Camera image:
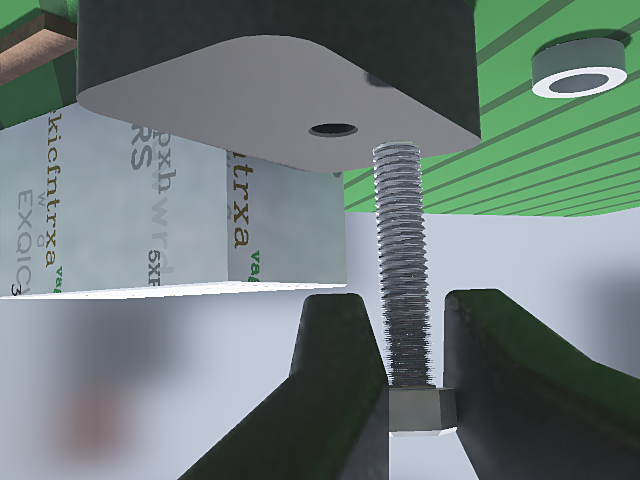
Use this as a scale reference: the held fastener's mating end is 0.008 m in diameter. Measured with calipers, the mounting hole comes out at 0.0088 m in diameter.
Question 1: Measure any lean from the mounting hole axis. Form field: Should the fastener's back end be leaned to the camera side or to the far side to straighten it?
The back end should be leaned 5° to the far side.
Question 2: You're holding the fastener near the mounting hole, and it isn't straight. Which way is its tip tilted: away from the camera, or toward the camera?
away
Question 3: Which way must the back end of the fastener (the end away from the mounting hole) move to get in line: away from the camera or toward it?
Away from the camera
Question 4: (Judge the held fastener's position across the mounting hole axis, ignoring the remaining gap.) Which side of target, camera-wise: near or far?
Near.
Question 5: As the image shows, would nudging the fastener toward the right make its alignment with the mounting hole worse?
Yes
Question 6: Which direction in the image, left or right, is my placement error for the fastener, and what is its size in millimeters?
Right, 11 mm
